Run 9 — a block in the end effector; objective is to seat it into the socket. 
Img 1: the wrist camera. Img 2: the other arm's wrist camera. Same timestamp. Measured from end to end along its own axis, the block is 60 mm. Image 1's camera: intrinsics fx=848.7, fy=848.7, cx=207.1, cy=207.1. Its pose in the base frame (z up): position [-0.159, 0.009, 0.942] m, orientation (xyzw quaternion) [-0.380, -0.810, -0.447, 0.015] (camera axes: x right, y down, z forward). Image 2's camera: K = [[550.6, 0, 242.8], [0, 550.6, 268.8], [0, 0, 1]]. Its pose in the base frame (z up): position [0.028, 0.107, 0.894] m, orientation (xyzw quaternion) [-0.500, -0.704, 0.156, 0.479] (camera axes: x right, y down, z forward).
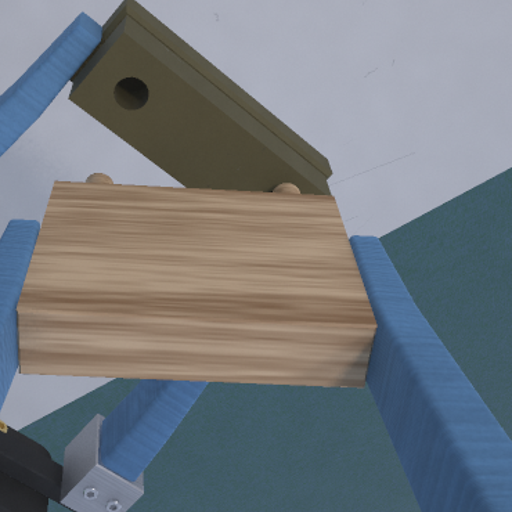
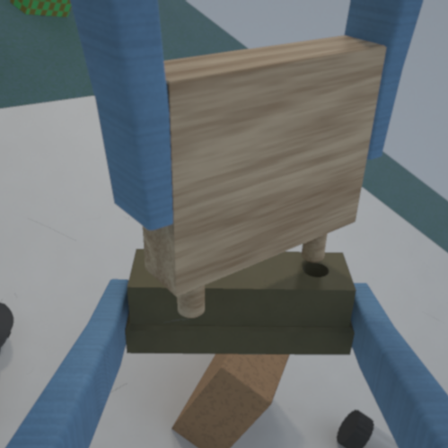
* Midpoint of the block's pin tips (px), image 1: [193, 189]
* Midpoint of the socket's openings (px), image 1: [205, 151]
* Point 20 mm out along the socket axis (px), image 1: [208, 191]
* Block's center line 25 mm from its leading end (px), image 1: [194, 245]
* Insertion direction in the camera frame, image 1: [-0.03, -0.47, 0.88]
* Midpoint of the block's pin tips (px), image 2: [256, 282]
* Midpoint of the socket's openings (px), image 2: [241, 268]
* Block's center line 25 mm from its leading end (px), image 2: [261, 200]
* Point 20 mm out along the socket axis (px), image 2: [244, 207]
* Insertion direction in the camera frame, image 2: [-0.04, 0.83, 0.56]
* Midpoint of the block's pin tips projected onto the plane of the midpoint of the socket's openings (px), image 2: [256, 286]
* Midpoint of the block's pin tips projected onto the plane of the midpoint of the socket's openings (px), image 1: [193, 187]
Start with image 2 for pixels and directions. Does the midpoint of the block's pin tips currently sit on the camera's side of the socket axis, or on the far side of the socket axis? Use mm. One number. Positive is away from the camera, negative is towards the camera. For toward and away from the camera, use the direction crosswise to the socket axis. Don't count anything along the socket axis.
-8.5
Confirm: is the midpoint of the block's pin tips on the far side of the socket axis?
No
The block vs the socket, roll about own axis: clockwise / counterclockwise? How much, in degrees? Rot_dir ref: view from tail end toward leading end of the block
37° counterclockwise
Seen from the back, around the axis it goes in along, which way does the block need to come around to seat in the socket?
Clockwise
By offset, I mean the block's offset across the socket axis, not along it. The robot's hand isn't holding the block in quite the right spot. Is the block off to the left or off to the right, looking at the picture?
It's off to the right.
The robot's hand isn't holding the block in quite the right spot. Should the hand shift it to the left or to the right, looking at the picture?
It should shift it to the left.
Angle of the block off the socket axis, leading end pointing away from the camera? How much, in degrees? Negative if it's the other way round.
0
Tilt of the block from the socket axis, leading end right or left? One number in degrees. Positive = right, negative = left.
0
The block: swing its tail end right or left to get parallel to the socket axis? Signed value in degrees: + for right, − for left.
0
